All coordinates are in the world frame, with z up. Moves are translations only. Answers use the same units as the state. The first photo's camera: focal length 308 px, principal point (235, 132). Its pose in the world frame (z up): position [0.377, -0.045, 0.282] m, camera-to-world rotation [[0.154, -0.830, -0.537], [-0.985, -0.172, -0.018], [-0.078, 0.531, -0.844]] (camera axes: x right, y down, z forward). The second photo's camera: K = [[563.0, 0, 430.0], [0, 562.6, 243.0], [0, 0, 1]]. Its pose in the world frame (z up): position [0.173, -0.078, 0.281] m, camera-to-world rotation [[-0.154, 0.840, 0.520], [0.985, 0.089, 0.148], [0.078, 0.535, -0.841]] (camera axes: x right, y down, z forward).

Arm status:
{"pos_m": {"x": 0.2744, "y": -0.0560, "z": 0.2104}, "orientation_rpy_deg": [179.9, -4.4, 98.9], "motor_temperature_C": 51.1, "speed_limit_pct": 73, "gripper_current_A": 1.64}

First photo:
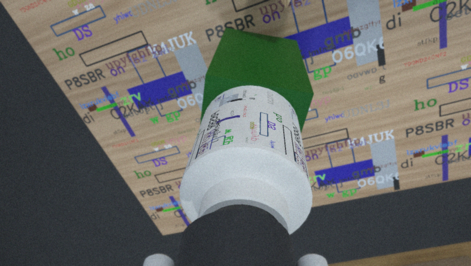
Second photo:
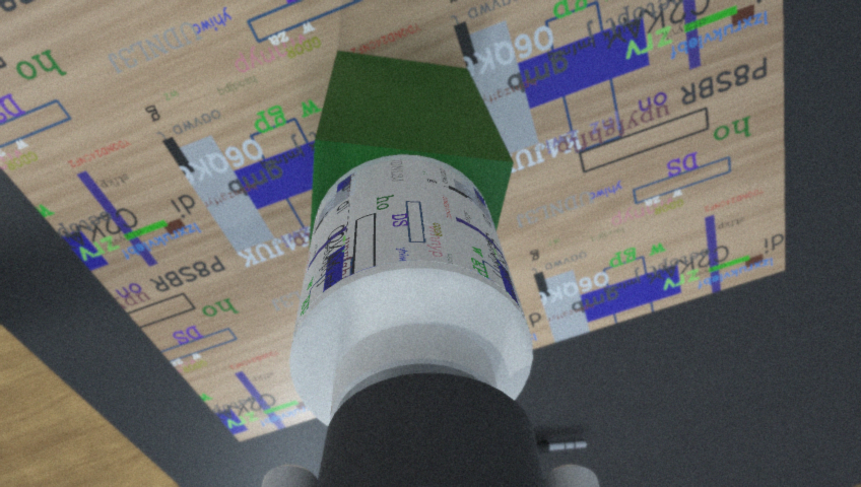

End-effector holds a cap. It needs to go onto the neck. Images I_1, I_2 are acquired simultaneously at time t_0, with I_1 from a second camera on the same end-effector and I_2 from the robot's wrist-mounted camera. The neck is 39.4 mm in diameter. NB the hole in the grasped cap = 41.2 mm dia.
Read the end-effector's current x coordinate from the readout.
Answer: 0.2744 m

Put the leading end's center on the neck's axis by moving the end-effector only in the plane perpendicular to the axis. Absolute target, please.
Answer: {"x": 0.2760, "y": -0.0582, "z": 0.2104}
